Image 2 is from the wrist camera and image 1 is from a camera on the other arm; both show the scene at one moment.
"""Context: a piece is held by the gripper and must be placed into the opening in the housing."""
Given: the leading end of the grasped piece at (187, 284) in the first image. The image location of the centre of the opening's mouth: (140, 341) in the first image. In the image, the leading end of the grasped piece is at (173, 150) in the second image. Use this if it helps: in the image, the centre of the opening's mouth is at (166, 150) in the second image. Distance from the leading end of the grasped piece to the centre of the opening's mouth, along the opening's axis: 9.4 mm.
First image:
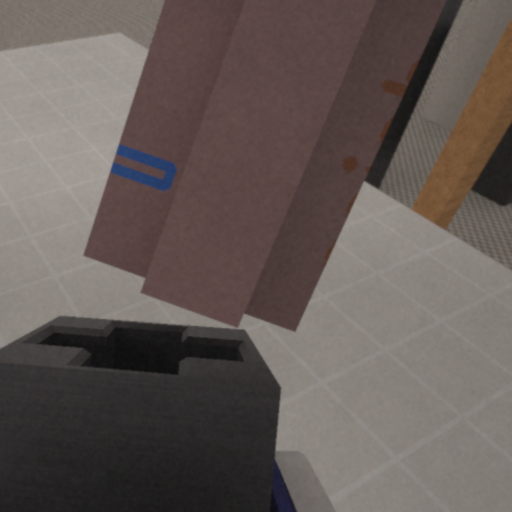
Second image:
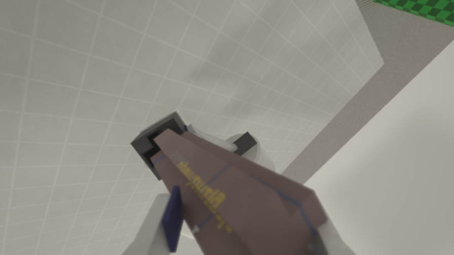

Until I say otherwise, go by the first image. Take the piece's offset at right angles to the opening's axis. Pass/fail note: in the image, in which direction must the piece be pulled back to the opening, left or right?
Left
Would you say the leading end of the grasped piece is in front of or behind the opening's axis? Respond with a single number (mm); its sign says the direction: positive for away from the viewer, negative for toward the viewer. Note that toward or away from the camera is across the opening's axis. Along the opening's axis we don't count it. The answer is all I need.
-1
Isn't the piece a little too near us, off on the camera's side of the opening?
Yes
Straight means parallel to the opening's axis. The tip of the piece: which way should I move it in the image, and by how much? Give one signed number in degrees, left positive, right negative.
-16°
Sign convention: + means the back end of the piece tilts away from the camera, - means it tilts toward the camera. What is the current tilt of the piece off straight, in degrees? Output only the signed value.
-7
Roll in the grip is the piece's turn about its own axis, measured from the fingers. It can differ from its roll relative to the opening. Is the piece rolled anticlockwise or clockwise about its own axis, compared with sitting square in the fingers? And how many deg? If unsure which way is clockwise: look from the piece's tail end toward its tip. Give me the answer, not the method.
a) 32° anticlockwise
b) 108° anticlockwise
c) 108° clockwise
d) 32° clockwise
a
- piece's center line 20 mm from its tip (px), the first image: (238, 151)
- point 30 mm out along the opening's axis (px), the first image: (151, 142)
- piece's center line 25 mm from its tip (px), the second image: (184, 159)
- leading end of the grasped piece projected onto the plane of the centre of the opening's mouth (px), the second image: (174, 146)
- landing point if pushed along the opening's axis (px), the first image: (183, 346)
